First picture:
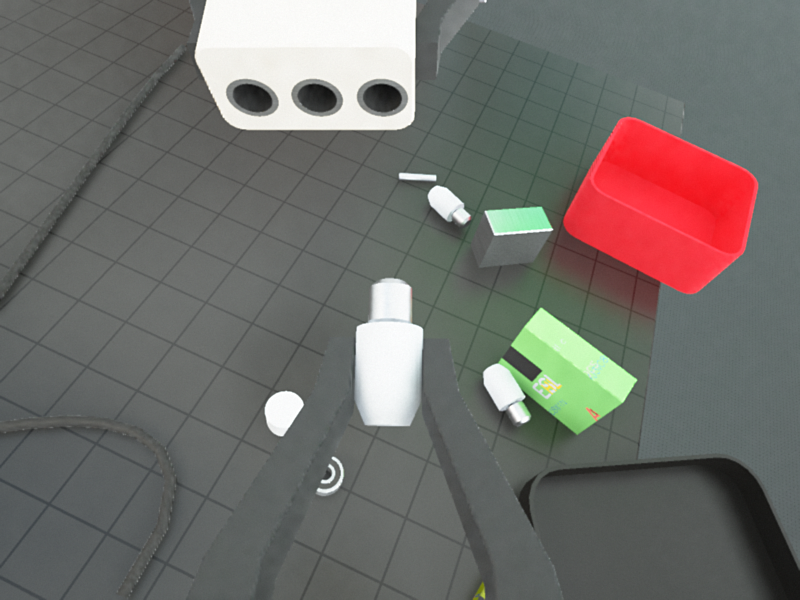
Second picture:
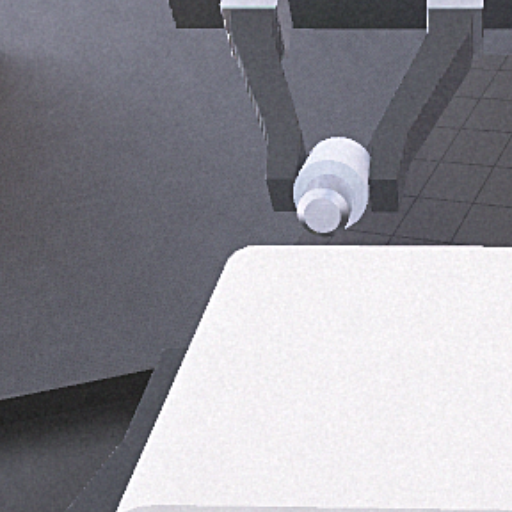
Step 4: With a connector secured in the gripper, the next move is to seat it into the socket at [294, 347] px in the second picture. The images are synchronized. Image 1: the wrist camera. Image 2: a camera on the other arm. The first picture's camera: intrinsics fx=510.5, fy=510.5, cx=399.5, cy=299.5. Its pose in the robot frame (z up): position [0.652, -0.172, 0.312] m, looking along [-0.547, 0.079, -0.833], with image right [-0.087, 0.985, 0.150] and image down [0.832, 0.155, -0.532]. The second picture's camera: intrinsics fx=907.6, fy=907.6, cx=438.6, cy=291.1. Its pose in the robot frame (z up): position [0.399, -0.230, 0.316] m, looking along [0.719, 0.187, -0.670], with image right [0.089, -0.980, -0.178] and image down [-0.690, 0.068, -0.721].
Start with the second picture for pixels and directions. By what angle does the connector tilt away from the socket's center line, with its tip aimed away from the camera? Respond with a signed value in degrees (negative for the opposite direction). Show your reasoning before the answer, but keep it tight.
Tip at x=322, y=215
30 mm back along its center line: x=338, y=175
If it were straight, that would be at x=337, y=163
The difference has a component of 10.4 px away from the camera
At about 3.36 px/mm, that's 10.4 / 3.36 = 3.1 mm
Its rear end leans asin(3.1 / 30) = 6° that way, so its tip points towards the camera
Answer: -6

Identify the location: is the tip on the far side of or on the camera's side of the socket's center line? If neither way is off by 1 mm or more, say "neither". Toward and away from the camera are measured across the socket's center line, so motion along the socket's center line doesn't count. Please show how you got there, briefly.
The second picture: tip at x=322, y=215, socket at x=294, y=347
The first picture: tip at x=390, y=283, socket at x=382, y=98
Let g be the gap along the axis, d the offset away from the second picture's camera, and s the offset to the right in the second picture
s ≈ -1.8 mm
In the second picture it looks 32.2 mm out along the axis: 0.6 g - 0.8 d - 0.01 s = 32.2
In the first picture it looks 50.6 mm out along the axis: 0.73 g + 0.63 d + 0.27 s = 50.6
Solving: g = 63.6 mm, d = 7.4 mm
Answer: Far side

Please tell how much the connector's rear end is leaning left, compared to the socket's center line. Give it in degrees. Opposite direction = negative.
-2
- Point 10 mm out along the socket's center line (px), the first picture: x=381, y=122
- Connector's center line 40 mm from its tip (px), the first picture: x=387, y=422
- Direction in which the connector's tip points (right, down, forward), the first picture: [0.02, -0.96, 0.27]
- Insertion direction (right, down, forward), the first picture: [0.02, -0.93, 0.37]
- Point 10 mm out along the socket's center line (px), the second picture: x=302, y=316
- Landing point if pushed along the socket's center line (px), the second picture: x=274, y=377
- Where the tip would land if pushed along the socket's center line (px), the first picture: x=395, y=113
